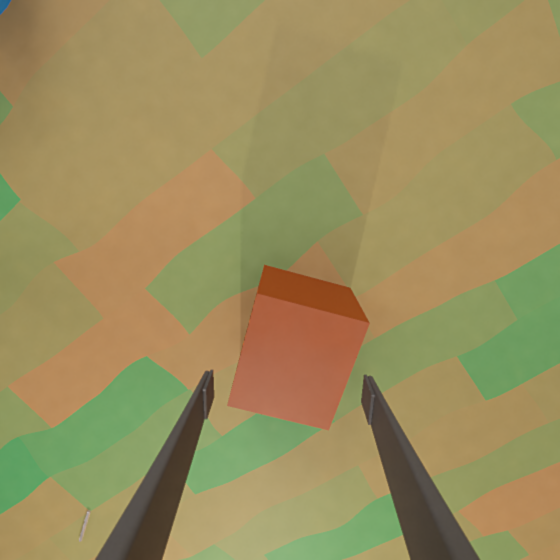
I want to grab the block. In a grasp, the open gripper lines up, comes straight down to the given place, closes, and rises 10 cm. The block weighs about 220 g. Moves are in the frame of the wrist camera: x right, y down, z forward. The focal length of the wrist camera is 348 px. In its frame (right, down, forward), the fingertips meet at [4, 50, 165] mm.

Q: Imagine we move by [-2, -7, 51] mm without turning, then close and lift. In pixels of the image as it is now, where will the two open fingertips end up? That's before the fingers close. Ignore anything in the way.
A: [226, 346] and [339, 350]

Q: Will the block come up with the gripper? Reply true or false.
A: false
